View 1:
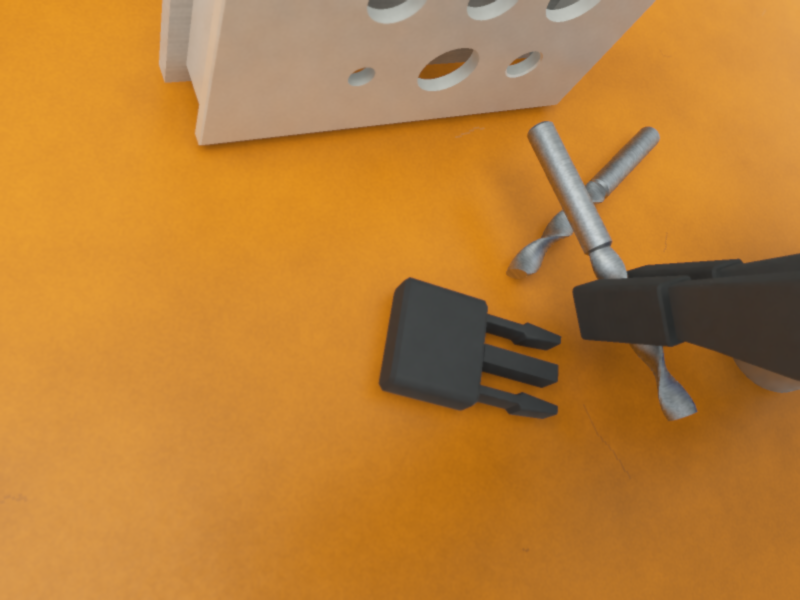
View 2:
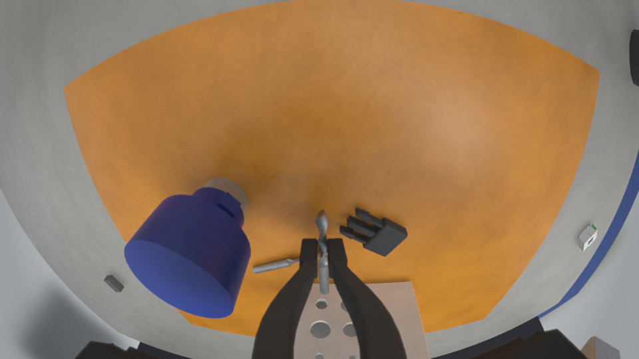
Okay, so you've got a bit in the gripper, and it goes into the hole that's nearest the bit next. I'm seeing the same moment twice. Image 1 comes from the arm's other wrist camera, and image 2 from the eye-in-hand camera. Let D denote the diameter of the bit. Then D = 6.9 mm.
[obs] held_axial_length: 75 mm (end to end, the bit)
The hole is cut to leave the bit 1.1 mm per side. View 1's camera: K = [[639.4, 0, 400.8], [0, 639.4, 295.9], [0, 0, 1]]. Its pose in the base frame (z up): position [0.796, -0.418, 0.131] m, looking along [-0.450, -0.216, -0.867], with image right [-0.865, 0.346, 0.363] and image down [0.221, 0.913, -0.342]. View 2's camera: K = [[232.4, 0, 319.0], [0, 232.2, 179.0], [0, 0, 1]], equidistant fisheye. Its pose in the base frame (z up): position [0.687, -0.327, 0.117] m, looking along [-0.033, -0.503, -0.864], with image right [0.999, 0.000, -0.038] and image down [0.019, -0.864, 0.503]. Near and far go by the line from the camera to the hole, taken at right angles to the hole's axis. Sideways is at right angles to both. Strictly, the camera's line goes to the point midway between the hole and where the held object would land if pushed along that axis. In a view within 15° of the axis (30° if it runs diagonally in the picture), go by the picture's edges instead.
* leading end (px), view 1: [538, 127]
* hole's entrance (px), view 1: [524, 64]
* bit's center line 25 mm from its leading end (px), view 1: [583, 216]
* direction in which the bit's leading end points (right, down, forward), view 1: [-0.38, -0.90, 0.20]
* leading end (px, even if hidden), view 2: [324, 291]
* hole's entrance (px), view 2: [321, 304]
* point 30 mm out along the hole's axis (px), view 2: [321, 283]
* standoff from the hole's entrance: 17 mm
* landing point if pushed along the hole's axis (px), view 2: [324, 301]
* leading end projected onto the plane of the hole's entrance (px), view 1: [512, 71]
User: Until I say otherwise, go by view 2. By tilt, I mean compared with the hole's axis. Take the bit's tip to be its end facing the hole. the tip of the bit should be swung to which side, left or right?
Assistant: left
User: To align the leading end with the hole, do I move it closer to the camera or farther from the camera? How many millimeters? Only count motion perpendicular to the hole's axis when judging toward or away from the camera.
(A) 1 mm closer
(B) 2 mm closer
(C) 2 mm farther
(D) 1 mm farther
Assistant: B
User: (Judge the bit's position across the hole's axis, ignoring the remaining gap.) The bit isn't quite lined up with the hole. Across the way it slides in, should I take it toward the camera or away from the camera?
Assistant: toward
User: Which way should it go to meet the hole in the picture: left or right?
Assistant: Left
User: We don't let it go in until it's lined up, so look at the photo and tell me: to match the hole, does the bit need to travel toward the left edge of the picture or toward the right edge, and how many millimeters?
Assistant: Toward the left edge, 2 mm
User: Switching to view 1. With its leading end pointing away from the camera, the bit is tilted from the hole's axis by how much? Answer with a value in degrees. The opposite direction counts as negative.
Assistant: -2
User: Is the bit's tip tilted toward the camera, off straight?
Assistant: Yes.
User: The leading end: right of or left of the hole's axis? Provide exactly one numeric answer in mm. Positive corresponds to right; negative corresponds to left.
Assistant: -3
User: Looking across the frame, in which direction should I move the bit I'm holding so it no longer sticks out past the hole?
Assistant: To the right.
